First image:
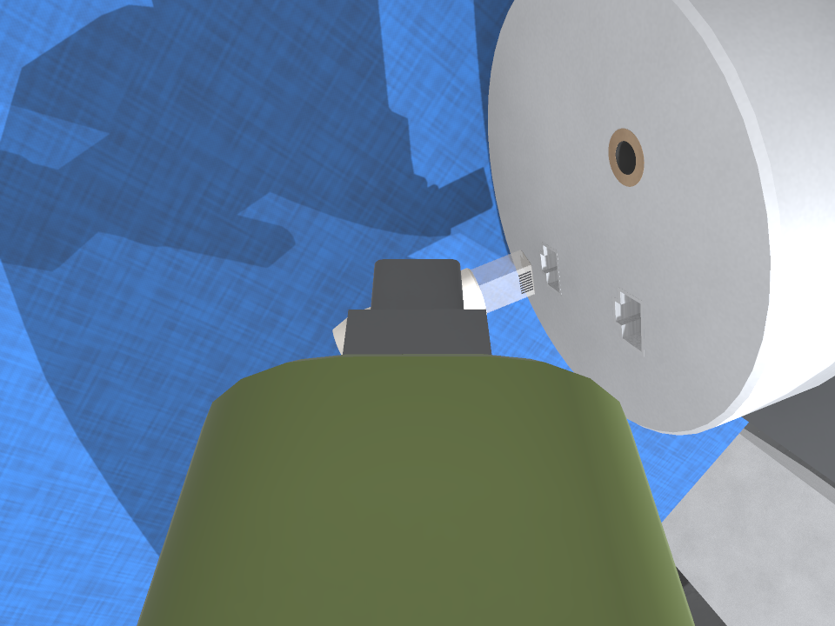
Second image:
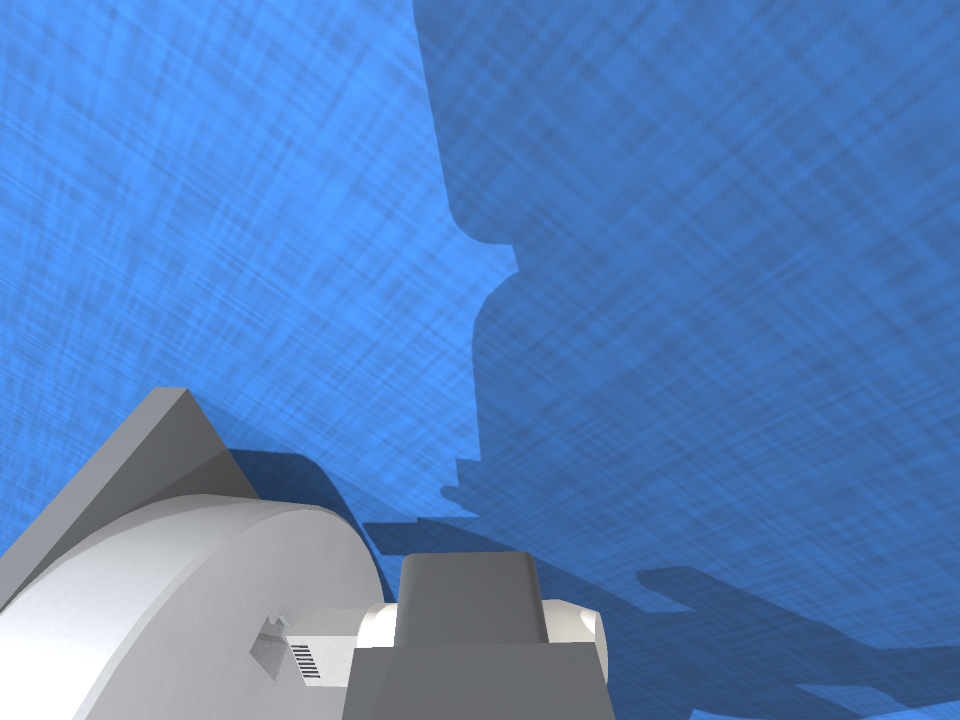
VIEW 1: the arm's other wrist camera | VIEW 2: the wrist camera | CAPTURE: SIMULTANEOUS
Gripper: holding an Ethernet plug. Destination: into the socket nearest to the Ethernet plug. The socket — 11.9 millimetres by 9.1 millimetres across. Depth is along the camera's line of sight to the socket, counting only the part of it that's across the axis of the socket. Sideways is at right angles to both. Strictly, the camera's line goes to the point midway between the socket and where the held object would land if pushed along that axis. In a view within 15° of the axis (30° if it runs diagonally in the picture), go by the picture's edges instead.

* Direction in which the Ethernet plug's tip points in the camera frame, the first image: [0.93, -0.37, 0.01]
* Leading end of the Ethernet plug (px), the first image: [528, 271]
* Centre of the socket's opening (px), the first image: [551, 268]
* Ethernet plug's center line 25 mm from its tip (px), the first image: [443, 305]
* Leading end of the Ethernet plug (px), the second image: [304, 647]
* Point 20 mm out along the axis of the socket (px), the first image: [484, 291]
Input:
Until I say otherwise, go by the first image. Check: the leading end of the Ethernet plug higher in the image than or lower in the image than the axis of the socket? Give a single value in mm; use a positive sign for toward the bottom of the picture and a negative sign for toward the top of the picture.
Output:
-1.2
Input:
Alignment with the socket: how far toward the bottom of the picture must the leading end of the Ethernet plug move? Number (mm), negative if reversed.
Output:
1.2
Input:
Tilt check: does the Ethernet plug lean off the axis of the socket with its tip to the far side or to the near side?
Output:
Near side
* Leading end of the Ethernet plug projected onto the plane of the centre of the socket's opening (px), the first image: [548, 265]
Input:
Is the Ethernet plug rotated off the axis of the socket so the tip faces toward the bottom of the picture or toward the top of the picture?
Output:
Up
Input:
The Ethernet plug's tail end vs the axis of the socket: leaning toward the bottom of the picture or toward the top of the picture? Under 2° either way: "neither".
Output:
Down
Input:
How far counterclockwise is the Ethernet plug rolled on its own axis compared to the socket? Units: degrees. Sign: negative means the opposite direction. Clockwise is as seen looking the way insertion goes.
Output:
-19
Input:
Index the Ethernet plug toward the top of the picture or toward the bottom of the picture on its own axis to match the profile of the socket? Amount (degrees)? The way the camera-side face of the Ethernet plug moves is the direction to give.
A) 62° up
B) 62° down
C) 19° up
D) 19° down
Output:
C
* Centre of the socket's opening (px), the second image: [271, 648]
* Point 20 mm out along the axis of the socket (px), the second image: [367, 667]
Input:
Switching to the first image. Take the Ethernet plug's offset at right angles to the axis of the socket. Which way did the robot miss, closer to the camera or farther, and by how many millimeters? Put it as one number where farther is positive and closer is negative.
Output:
+1.1 mm
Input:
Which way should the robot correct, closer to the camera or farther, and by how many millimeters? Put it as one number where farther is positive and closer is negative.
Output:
-1.1 mm
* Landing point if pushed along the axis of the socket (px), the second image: [276, 642]
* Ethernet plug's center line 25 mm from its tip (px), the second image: [427, 647]
